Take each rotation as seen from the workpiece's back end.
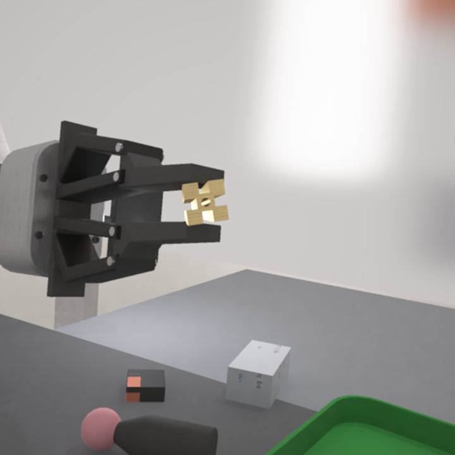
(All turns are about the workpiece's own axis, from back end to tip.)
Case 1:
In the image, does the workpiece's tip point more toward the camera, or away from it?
toward
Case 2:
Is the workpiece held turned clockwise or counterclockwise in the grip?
clockwise
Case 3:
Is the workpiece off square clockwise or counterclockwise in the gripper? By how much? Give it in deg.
clockwise, 12.0°
